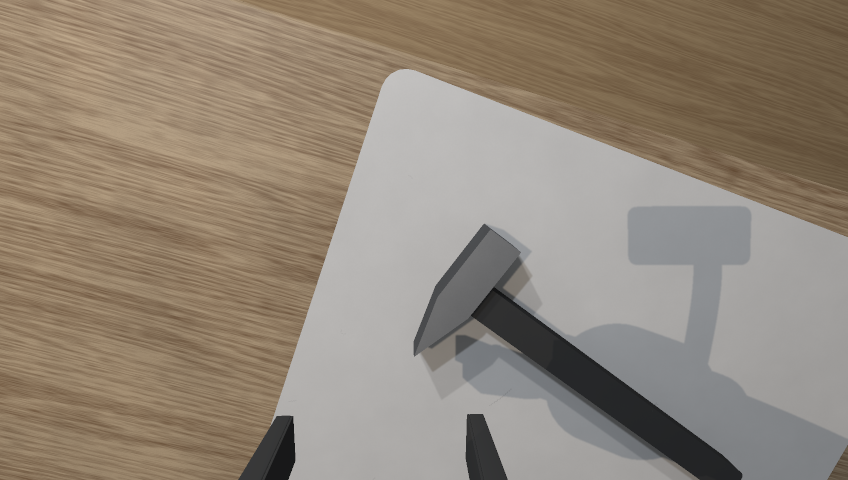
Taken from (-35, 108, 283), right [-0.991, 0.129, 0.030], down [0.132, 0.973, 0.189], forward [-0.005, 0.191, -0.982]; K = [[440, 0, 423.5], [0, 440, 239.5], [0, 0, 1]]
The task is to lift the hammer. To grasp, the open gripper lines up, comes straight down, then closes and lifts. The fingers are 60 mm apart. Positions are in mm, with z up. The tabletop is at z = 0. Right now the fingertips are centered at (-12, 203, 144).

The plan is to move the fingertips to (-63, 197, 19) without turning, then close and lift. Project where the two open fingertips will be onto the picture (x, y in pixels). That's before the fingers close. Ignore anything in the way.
(425, 292) and (520, 292)

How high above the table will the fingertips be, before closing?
19 mm

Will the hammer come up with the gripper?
Yes
